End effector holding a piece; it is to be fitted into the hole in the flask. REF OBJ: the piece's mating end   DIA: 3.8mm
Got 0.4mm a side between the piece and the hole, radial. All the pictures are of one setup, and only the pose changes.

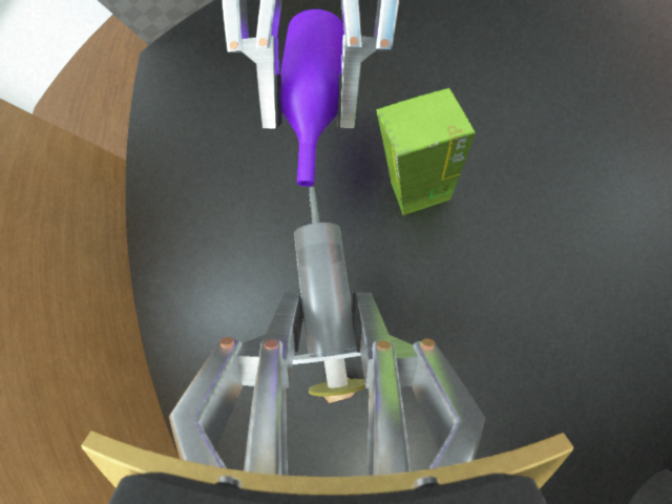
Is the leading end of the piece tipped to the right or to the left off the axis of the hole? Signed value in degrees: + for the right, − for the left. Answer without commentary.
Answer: -8
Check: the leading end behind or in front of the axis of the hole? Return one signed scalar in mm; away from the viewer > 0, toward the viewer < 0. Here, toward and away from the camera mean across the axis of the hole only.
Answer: 0
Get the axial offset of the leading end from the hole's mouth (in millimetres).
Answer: 2 mm

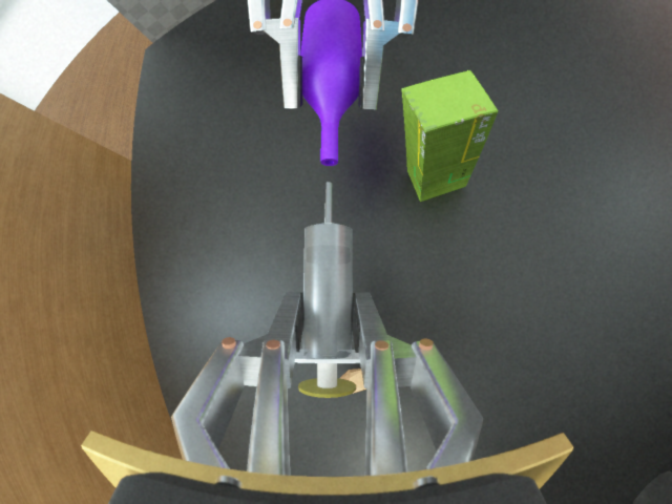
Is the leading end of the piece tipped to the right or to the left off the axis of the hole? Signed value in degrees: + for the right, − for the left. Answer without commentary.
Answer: 0
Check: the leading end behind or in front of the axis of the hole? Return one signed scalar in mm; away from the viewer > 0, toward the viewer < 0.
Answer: 0
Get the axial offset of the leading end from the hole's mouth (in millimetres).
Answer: 11 mm

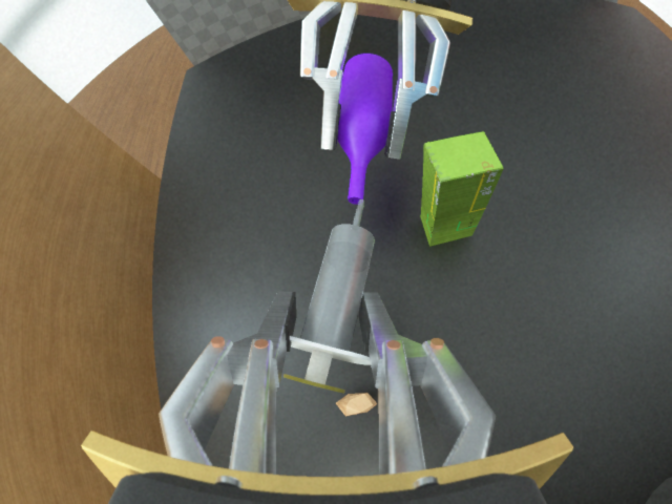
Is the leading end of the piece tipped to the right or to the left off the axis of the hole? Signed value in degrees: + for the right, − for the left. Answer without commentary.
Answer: 7
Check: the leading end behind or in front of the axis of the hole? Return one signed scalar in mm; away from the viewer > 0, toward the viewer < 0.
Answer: -8
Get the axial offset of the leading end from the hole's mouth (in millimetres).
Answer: 4 mm

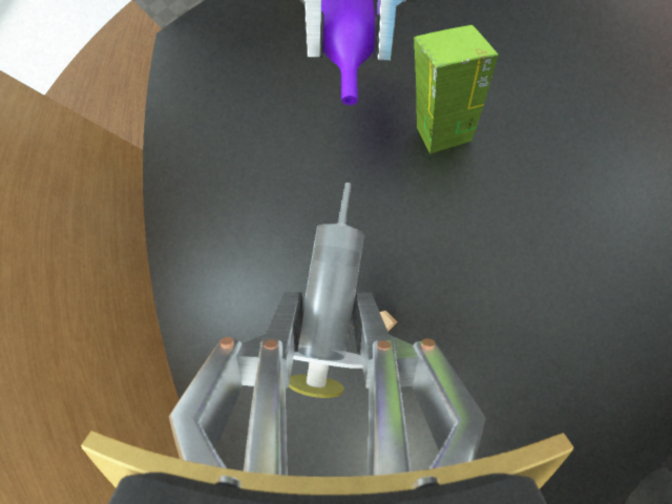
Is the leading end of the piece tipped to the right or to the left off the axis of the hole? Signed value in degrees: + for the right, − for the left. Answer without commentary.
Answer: 9
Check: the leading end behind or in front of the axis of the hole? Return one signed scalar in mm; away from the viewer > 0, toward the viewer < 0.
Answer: 0
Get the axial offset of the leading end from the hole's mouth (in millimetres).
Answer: 50 mm
